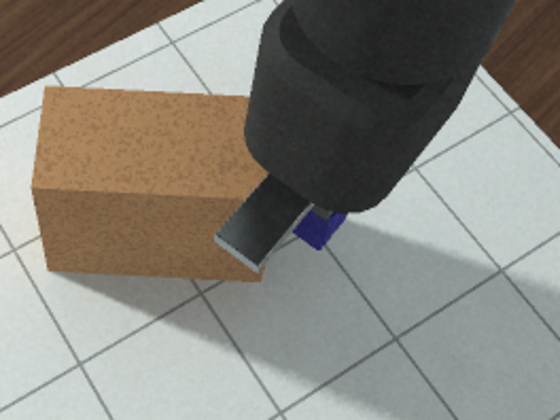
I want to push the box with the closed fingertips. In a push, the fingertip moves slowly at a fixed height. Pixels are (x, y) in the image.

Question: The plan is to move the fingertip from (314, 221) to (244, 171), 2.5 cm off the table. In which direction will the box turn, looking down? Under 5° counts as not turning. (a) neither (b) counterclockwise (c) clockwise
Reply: b
